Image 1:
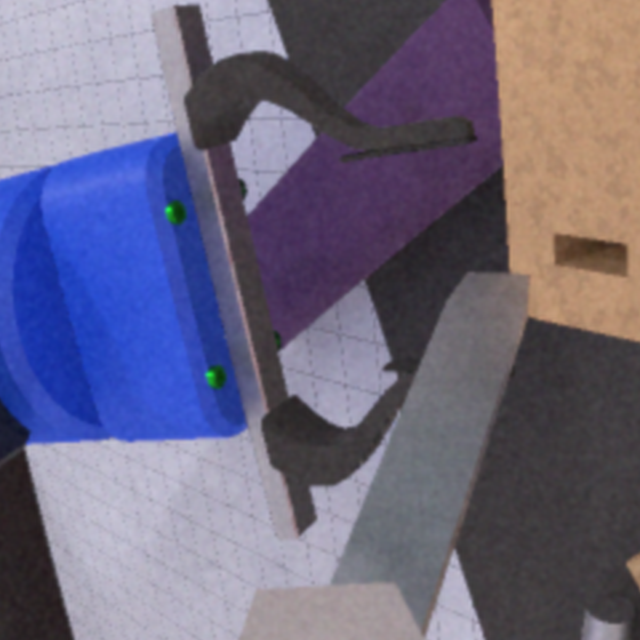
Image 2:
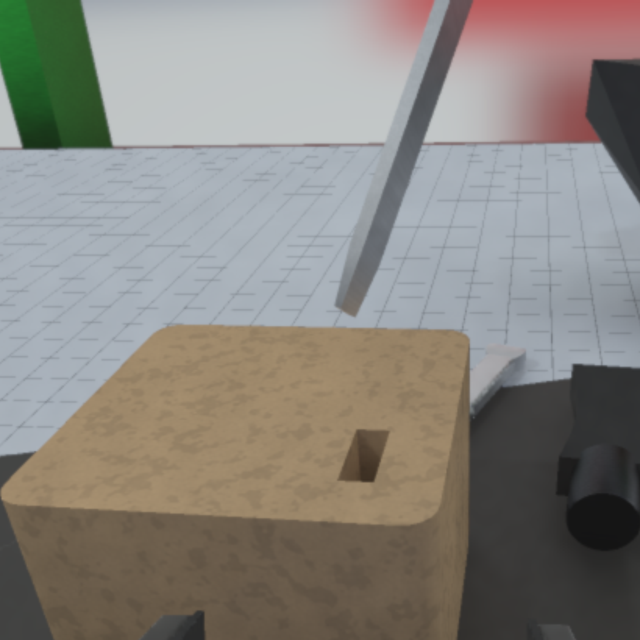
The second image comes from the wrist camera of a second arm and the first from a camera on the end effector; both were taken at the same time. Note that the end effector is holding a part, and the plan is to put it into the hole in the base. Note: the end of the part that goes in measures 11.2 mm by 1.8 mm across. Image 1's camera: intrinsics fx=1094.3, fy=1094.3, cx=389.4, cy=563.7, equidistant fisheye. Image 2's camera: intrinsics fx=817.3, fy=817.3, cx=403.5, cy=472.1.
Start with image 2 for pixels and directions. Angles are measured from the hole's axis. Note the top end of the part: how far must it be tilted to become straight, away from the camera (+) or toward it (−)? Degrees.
-25°
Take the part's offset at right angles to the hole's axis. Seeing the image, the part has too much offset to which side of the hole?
The left
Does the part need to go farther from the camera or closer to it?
Closer to the camera, by 1 mm.
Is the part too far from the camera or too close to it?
Too far from the camera, by 1 mm.
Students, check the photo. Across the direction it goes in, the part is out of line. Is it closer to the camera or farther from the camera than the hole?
Farther
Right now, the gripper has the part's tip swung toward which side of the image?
Left
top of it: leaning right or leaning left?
right
